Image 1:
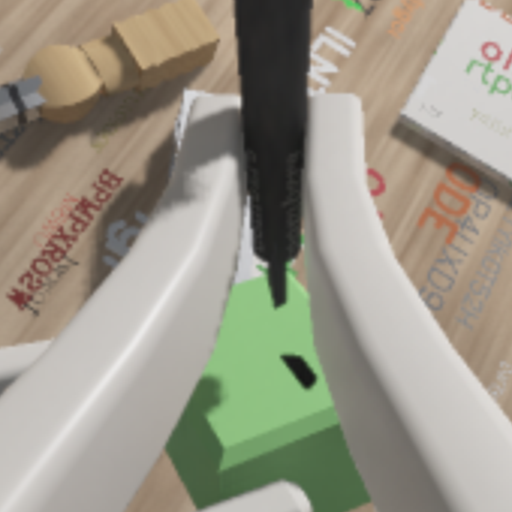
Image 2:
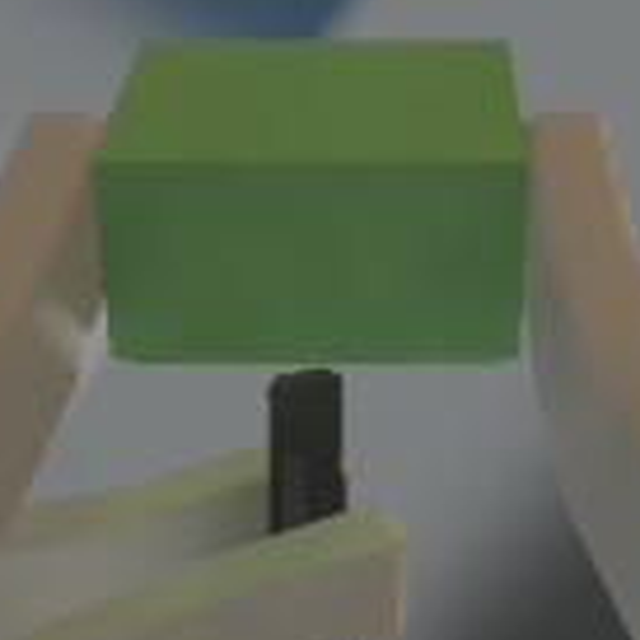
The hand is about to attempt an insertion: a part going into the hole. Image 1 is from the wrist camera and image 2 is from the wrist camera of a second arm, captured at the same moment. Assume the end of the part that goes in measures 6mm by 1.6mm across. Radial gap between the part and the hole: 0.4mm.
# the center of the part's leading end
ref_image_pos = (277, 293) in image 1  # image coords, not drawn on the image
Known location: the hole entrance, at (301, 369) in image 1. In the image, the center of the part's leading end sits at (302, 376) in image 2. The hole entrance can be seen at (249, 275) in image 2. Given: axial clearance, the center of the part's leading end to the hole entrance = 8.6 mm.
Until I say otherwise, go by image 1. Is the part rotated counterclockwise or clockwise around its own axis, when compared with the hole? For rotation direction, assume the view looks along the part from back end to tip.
clockwise
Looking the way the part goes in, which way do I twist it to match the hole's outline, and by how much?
Counterclockwise, 17°
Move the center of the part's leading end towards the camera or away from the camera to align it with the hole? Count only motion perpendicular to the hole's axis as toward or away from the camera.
towards
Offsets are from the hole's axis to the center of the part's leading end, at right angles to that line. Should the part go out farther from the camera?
No
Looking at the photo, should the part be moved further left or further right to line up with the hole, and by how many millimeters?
Further right, 2 mm
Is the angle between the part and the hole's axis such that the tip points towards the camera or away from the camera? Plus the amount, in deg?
0 deg
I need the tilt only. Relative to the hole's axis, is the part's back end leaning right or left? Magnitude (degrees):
1 deg right
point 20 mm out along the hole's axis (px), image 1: (297, 222)
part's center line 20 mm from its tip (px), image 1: (274, 134)
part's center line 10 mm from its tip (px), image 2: (306, 478)
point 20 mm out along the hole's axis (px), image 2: (261, 488)
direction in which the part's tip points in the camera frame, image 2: [0.00, -0.88, -0.48]
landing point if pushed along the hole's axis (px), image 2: (299, 280)
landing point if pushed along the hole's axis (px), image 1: (279, 352)
